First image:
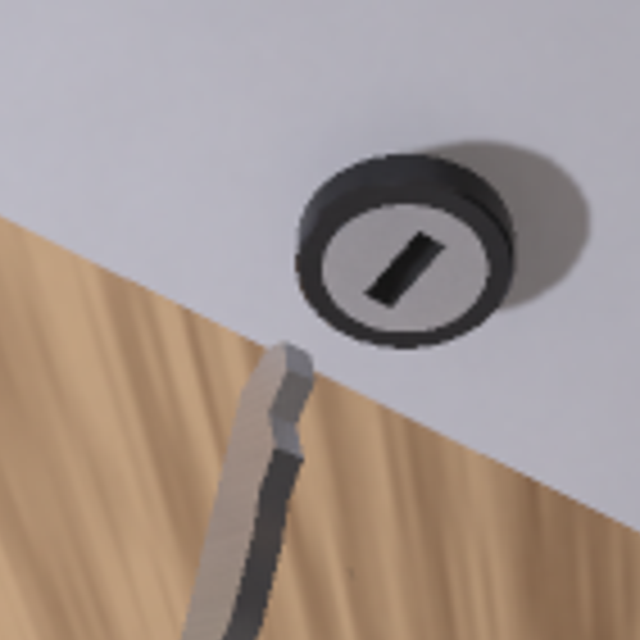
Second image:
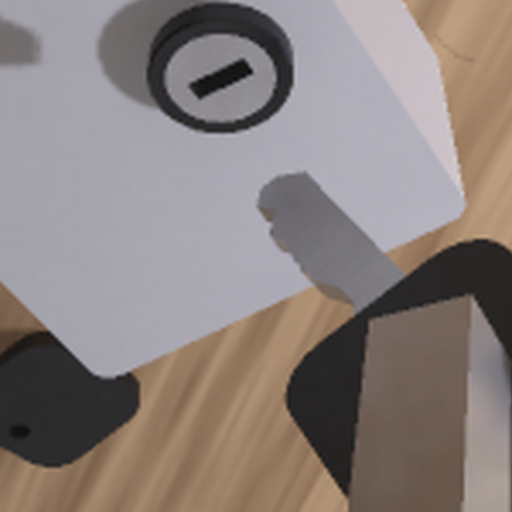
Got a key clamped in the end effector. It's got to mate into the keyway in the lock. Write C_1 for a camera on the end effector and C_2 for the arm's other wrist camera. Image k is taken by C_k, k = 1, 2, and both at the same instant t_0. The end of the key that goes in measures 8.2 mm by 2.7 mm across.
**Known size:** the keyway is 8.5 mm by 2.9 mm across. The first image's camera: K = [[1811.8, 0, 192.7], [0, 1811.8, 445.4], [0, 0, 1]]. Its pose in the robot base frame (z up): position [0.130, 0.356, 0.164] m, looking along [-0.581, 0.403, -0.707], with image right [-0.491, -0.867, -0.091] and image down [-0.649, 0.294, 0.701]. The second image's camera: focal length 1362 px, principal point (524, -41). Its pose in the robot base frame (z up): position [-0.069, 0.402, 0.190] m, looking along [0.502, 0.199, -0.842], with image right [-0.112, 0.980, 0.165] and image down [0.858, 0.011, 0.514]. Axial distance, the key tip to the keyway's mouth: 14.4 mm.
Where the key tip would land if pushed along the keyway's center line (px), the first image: (297, 240)
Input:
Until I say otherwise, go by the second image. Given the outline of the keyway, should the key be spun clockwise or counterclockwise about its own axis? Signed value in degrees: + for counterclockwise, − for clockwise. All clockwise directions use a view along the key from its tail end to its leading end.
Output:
+3.6
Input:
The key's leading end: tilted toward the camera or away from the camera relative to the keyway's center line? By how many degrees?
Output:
16.5° away
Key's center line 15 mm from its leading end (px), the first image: (248, 523)
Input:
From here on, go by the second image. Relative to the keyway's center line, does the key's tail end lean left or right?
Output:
Right
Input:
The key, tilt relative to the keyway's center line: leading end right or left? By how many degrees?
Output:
18.7° left
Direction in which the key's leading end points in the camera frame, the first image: [0.23, -0.91, 0.36]
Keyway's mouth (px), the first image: (404, 270)
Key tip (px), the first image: (288, 351)
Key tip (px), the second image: (274, 189)
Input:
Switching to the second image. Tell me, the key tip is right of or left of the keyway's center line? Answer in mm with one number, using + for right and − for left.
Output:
+7
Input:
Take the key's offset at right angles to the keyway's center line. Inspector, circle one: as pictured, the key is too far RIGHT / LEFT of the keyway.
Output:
Right
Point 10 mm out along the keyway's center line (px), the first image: (403, 346)
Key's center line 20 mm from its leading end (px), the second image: (333, 256)
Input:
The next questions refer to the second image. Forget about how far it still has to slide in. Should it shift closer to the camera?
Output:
Yes
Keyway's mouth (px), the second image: (221, 78)
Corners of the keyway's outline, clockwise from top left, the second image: (186, 84), (243, 57), (255, 72), (198, 99)
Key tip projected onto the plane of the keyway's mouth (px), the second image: (273, 119)
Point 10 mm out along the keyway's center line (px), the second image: (219, 125)
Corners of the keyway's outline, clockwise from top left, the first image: (418, 230), (446, 245), (391, 308), (363, 294)
